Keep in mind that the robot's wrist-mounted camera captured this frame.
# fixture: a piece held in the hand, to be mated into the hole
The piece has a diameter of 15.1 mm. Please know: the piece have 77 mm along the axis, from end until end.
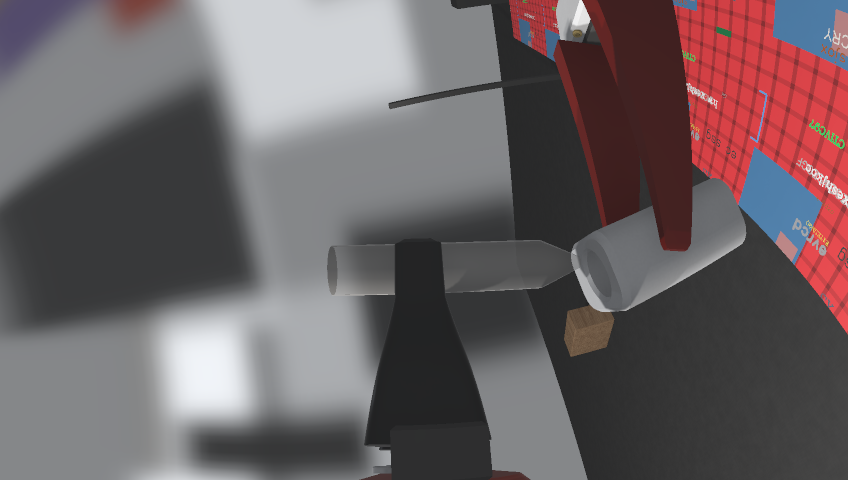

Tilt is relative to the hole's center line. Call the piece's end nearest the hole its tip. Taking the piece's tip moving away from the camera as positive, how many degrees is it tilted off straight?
7°
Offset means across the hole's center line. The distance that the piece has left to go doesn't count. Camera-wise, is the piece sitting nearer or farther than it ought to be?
farther
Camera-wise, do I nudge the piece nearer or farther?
nearer
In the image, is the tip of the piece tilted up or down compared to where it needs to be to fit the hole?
down
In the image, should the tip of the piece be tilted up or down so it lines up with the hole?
up
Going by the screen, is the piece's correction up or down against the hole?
The correction is down on the screen.
